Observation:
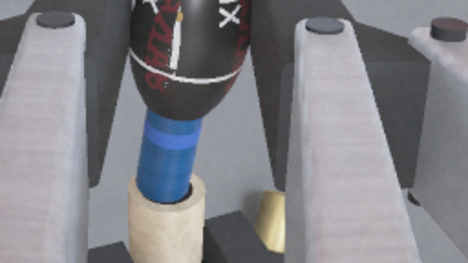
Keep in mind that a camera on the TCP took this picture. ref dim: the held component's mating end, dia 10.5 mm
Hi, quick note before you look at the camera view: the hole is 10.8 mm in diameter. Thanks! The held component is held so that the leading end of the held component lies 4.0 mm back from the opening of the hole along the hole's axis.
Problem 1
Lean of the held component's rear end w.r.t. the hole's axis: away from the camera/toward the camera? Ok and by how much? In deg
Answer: toward, 3°
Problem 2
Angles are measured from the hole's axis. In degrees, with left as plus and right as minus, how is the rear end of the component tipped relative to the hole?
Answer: -7°
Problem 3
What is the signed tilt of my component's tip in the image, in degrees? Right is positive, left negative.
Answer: -7°
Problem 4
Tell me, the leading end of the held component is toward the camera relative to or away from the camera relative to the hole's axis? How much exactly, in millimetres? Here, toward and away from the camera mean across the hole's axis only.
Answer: toward, 4.4 mm
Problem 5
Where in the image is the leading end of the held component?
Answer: (161, 185)
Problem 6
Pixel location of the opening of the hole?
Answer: (166, 188)
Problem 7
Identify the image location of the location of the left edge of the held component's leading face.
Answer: (136, 182)
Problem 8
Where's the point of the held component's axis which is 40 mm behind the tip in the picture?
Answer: (194, 7)
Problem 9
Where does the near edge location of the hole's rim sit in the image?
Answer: (166, 204)
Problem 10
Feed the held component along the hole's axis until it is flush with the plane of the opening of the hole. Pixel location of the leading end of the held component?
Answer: (161, 201)
